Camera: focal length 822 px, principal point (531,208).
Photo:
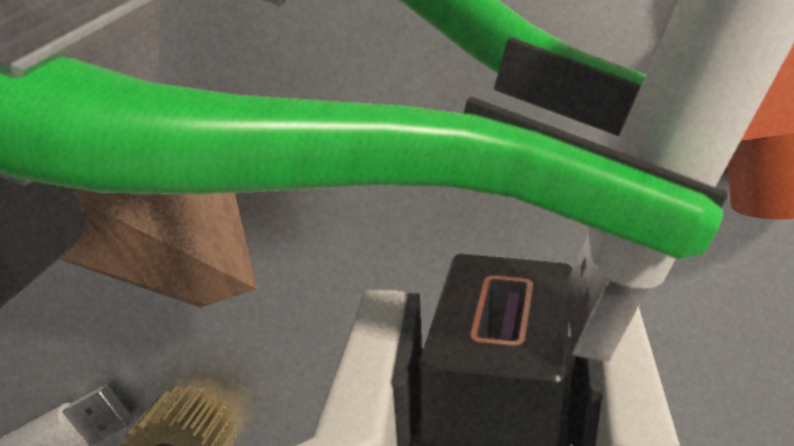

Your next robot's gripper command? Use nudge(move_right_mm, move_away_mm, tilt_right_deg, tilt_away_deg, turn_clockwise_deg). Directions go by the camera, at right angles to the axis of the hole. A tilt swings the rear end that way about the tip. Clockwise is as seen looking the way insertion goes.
nudge(-10.1, 5.5, -15, 7, 7)
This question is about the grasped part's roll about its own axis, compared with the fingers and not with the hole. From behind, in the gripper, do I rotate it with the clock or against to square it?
with
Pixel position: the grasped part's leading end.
(586,320)
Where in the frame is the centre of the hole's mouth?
(503,308)
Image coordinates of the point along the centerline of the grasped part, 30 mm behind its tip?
(691,107)
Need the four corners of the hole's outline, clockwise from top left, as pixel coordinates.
(489,278), (528,282), (518,342), (475,338)
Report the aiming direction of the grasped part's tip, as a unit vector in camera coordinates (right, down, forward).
[-0.29, 0.76, 0.58]
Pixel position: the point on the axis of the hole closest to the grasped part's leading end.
(504,287)
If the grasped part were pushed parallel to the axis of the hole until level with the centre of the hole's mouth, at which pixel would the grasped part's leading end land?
(584,342)
